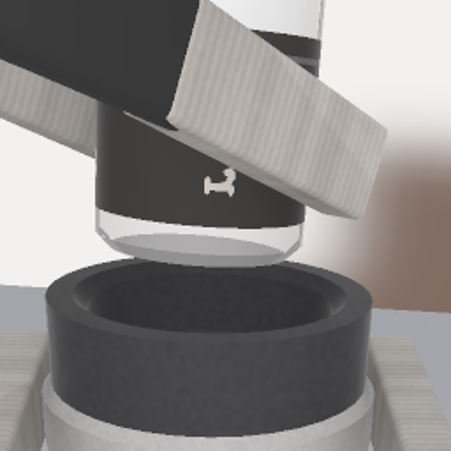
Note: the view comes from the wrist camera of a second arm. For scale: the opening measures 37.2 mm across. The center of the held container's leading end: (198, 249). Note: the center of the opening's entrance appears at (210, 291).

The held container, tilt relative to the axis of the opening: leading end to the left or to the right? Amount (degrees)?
3 degrees left
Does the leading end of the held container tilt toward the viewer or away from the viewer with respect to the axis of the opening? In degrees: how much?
3 degrees toward
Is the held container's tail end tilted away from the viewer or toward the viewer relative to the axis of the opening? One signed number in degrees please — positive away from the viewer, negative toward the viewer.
3
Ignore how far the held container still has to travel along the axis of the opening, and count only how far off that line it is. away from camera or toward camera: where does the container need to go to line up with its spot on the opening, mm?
toward camera, 2.1 mm
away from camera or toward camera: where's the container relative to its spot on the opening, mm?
away from camera, 2.1 mm
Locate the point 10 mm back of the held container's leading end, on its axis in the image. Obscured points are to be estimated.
(202, 180)
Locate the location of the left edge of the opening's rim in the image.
(86, 289)
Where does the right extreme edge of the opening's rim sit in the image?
(332, 293)
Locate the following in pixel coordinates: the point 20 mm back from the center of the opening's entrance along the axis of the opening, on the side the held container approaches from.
(211, 153)
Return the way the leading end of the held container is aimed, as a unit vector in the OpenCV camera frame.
[-0.08, 0.93, 0.36]
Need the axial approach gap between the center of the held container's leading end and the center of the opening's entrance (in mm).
5.9
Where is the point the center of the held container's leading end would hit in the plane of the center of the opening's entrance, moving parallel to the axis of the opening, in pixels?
(198, 287)
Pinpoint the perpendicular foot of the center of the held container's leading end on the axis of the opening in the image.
(211, 252)
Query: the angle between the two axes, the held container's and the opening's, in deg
4
